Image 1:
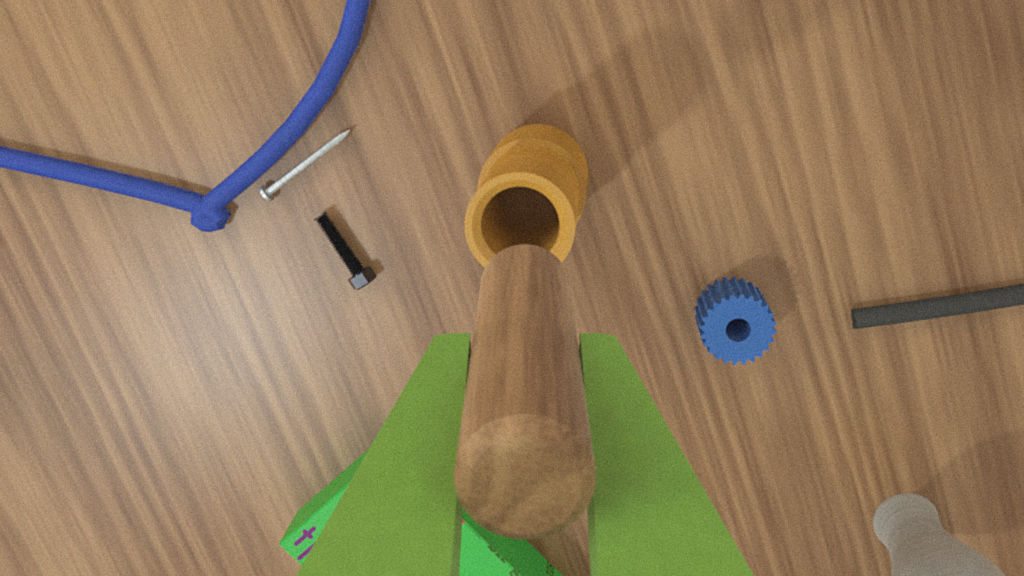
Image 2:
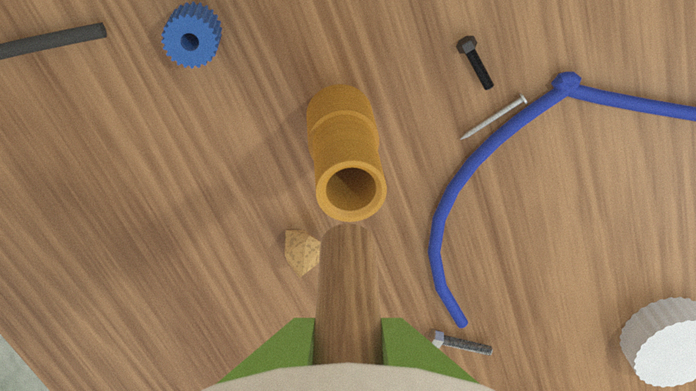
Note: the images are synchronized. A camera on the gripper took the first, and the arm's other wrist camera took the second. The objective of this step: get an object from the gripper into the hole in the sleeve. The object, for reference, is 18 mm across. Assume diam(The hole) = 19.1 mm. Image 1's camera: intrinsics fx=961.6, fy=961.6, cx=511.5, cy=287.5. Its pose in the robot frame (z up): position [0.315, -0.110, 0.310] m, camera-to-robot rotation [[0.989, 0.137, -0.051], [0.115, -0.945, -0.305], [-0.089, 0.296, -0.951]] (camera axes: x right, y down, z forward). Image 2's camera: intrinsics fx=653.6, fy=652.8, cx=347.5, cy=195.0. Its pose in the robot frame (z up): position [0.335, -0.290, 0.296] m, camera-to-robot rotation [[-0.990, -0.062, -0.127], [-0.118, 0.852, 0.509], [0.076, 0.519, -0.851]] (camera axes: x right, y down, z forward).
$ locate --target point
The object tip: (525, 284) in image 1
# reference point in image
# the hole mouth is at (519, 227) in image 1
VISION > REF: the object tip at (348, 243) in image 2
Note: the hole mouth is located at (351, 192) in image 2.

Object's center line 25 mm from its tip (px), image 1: (524, 327)
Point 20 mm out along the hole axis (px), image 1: (512, 248)
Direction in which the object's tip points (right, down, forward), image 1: [0.01, -0.32, 0.95]
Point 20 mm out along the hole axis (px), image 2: (356, 221)
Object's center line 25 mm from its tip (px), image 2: (348, 291)
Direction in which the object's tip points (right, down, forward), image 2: [0.00, -0.50, 0.87]
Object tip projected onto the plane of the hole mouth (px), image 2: (340, 186)
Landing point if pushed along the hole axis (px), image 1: (536, 239)

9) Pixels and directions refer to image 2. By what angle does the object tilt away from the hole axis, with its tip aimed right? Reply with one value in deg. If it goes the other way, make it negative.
4

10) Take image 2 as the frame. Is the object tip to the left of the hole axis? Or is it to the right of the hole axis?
Left

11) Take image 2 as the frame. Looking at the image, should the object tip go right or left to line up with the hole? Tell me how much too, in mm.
Right, 3.8 mm

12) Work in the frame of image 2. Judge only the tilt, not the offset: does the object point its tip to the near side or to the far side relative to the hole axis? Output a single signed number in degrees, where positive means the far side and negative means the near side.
2

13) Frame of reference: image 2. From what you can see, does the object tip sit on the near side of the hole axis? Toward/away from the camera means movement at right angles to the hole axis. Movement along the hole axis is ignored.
Yes

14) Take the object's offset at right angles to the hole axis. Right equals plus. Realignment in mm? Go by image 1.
-4.2 mm

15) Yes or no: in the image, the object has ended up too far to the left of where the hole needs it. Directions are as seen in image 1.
No
